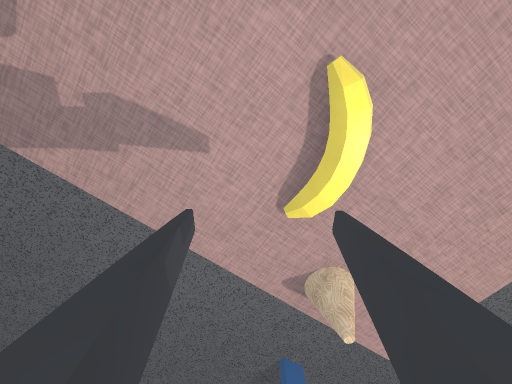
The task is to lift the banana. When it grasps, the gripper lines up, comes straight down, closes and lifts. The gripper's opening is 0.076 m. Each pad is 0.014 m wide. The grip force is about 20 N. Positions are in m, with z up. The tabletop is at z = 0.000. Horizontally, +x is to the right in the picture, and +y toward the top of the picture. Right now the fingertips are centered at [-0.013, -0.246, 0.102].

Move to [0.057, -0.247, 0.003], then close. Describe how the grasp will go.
It's held firmly, and lifts cleanly.
